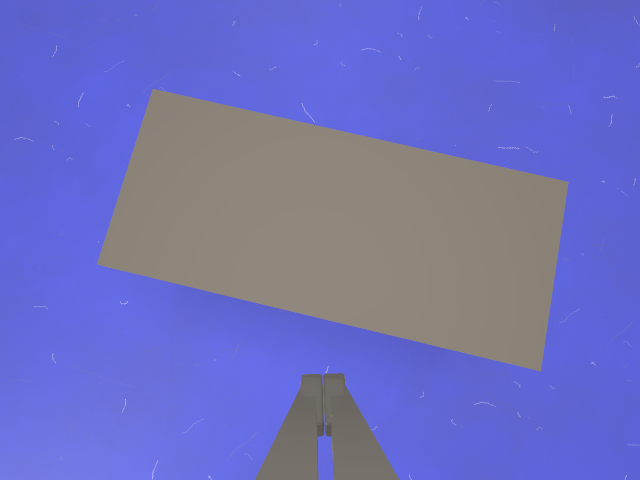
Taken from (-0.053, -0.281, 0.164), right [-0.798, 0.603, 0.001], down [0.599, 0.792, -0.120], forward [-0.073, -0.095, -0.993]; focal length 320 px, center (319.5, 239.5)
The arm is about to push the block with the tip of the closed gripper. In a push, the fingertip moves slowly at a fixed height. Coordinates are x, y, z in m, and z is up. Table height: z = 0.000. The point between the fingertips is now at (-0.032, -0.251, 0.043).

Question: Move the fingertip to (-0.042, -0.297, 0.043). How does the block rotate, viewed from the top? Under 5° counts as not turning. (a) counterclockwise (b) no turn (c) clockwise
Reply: c

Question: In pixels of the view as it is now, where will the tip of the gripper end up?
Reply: (271, 261)

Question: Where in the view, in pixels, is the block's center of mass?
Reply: (333, 234)

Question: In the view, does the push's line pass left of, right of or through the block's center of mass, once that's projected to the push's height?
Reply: Left of it
